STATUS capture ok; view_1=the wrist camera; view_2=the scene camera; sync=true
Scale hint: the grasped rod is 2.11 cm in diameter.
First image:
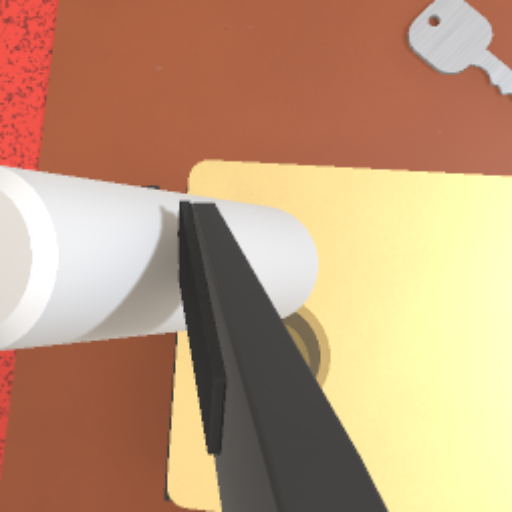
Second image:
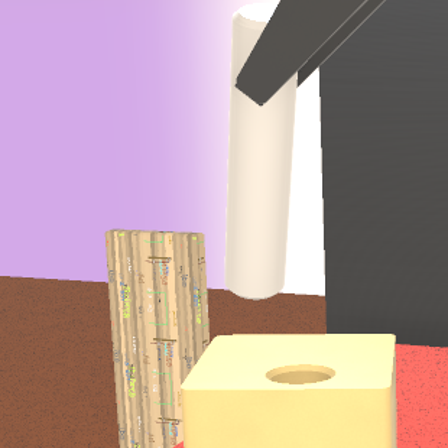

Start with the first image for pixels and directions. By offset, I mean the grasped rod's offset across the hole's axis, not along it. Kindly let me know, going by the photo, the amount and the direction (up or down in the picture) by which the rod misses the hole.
Up, 15.2 mm

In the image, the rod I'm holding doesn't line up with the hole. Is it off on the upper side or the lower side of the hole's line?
upper

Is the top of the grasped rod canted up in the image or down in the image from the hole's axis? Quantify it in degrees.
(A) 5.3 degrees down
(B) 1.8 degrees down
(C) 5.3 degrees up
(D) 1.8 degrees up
A

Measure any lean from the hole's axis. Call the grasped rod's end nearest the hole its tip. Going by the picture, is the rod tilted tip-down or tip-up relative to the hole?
tip-up
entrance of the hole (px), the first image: (266, 354)
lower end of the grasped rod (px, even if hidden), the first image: (264, 264)
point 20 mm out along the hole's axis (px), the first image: (268, 350)
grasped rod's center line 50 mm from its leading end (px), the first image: (150, 261)
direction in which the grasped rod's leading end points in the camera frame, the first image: [0.52, 0.07, 0.85]
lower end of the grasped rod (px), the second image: (254, 286)
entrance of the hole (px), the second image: (300, 374)
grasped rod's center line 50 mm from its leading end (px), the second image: (260, 157)
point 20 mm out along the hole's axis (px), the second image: (298, 319)
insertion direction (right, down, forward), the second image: [0.02, 0.98, 0.22]
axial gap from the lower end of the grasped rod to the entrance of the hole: 32.6 mm
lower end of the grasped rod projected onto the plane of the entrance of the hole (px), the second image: (258, 375)
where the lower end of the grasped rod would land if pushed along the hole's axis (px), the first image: (262, 281)

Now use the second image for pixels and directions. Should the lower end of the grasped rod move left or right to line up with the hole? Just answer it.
right
